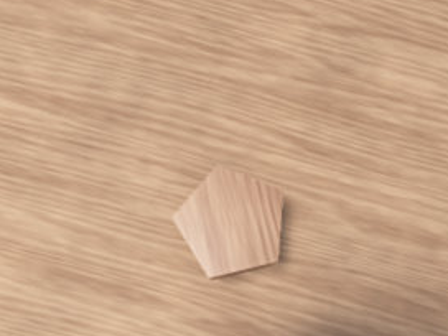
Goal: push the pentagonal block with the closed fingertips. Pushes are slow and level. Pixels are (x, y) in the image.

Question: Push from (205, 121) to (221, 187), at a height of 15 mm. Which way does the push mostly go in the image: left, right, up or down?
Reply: down

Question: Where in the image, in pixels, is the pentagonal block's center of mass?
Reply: (231, 226)

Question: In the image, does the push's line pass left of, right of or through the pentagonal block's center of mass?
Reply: Through it

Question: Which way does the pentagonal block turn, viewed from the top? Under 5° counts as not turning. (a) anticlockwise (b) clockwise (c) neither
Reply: c
